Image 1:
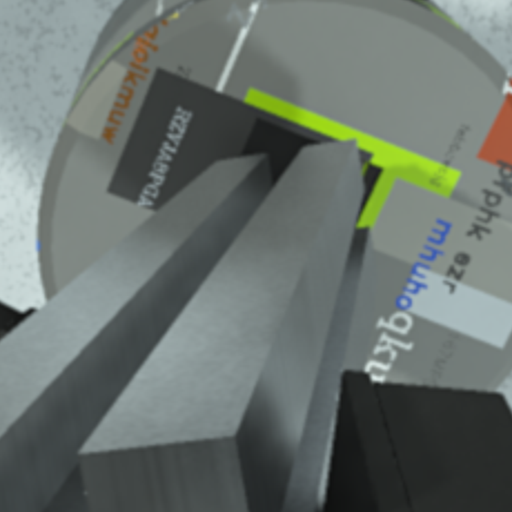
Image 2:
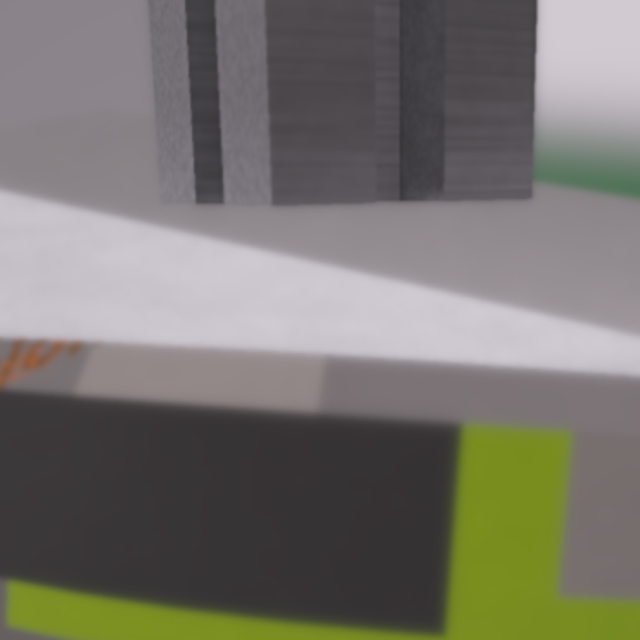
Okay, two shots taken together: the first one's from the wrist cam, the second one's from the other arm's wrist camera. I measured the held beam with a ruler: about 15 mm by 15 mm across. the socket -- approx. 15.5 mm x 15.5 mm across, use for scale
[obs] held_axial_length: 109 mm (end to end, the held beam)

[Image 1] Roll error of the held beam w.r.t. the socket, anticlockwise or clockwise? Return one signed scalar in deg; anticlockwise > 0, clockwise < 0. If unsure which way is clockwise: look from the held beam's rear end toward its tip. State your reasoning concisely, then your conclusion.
Across its tip, its midline runs from (228, 229) to (367, 207)
Matched to the socket, that would run from (233, 190) to (361, 247)
So it's rolled about 33° anticlockwise
=> +33

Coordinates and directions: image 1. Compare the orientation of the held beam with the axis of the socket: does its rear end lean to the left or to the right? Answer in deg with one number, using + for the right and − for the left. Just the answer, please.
-6

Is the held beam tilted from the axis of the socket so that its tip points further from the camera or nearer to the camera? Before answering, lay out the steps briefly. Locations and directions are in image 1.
Tip at (296, 218)
50 mm back along its center line: (245, 316)
If it were straight, that would be at (340, 406)
The difference has a component of 103.9 px nearer to the camera
At about 12.39 px/mm, that's 103.9 / 12.39 = 8.4 mm
Its rear end leans asin(8.4 / 50) = 10° that way, so its tip points further from the camera
=> Further

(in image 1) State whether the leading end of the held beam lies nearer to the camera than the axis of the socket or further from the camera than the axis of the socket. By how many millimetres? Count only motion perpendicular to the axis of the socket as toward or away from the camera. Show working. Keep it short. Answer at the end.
Image 1: tip at (296, 218), socket at (292, 204)
Image 2: tip at (337, 202), socket at (342, 371)
Let g be the gap along the axis, d the offset away from image 1's camera, and s the offset to the right in image 1
s ≈ 0.1 mm
In image 1 it looks 1.6 mm out along the axis: 0.28 g + 0.96 d = 1.6
In image 2 it looks 9.1 mm out along the axis: 1.0 g - 0.01 d - 0.02 s = 9.1
Solving: g = 9.1 mm, d = -1.0 mm
=> 1.0 mm nearer
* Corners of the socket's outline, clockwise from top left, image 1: (257, 117), (384, 168), (326, 288), (203, 239)
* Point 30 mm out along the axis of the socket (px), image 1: (312, 291)
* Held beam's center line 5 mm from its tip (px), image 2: (336, 104)
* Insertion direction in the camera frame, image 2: [-0.07, 0.99, 0.11]
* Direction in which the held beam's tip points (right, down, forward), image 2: [0.02, 0.96, 0.29]
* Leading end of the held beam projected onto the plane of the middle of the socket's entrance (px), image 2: (326, 370)
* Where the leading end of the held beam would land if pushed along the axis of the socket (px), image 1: (291, 195)

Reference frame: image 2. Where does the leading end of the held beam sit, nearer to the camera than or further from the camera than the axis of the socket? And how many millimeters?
0.4 mm nearer

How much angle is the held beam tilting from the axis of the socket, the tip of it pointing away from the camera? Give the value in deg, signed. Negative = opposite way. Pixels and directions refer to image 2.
+10

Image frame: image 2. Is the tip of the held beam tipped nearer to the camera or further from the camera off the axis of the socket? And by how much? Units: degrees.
10° further
